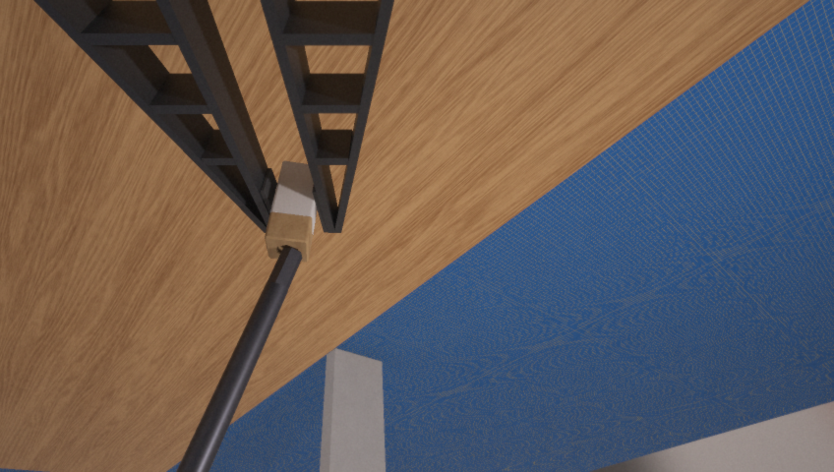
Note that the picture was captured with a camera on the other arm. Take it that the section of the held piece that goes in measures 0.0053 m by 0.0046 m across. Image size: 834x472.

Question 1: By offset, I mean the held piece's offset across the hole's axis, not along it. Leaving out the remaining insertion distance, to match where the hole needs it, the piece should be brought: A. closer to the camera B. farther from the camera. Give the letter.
B

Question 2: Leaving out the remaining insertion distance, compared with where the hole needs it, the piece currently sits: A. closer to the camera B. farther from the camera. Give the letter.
A

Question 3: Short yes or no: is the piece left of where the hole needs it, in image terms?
No

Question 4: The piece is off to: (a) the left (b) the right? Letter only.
b

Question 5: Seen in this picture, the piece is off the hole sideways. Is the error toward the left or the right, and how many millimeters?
Toward the right, 1.4 mm

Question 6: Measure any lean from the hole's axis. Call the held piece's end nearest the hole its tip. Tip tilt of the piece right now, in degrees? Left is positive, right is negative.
-12°
